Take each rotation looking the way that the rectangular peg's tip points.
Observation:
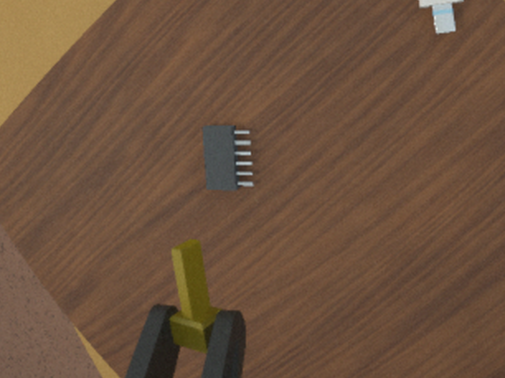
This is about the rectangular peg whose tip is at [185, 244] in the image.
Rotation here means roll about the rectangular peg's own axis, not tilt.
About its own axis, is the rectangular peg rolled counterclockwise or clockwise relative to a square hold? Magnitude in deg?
Counterclockwise, 18 degrees
